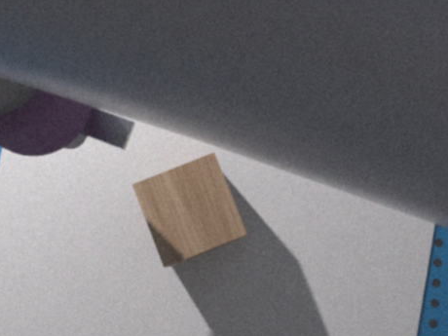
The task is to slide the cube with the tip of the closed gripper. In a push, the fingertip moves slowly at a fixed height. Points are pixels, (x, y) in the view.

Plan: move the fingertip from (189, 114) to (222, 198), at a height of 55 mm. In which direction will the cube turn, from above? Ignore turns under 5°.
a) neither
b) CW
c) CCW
b

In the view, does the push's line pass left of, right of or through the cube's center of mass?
Right of it

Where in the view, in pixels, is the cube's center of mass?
(191, 212)

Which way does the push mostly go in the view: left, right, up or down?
down
